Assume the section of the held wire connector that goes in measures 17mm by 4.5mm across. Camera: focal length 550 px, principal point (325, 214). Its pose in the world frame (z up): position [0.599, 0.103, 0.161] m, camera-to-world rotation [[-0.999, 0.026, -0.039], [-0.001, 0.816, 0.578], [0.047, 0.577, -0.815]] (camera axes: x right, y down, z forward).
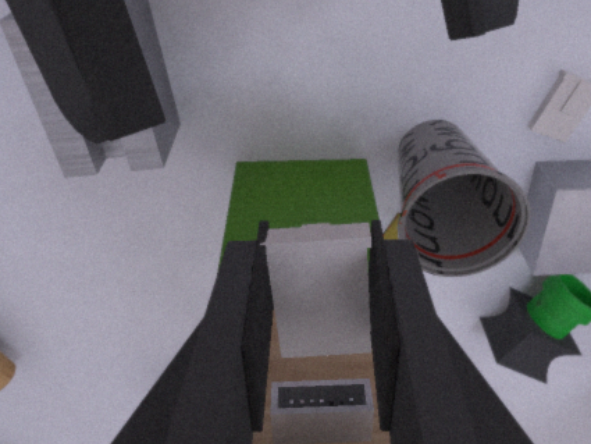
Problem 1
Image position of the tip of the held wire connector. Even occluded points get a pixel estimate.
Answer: (326, 348)

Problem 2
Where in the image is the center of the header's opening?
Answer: (321, 395)

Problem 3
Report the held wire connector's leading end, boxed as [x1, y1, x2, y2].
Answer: [281, 337, 371, 359]

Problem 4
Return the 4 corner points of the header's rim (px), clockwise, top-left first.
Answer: (278, 387), (363, 384), (366, 404), (277, 408)

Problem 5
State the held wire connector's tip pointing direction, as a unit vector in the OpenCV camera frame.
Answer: [0.07, 0.88, 0.47]

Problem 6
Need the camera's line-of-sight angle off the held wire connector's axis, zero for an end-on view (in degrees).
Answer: 48

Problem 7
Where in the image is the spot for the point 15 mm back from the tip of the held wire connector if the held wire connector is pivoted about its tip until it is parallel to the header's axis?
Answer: (326, 290)

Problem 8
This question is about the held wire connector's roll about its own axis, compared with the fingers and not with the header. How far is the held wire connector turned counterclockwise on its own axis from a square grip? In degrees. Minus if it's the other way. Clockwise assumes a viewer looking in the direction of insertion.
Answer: 0

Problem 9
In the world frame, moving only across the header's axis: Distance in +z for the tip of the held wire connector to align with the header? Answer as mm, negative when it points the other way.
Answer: 2.8

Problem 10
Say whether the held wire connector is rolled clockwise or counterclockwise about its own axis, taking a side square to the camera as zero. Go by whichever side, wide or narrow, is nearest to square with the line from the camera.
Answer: Clockwise

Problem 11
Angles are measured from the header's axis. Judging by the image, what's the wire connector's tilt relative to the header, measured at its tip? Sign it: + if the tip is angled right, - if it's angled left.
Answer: 4°

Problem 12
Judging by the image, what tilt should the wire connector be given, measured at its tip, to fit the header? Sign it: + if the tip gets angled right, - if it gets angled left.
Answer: -4°

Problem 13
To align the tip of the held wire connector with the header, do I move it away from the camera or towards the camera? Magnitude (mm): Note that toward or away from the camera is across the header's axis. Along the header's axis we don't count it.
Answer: 2.9 mm towards

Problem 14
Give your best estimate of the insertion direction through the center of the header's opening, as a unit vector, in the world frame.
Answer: [0.00, 1.00, 0.00]

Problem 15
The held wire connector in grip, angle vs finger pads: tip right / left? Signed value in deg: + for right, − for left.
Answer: 4

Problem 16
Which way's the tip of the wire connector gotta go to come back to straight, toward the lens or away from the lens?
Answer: Away

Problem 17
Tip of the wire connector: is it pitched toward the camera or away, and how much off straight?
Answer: Toward, 7°

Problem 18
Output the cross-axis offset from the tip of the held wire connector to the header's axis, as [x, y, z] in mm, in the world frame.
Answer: [1.1, 0.0, 2.8]
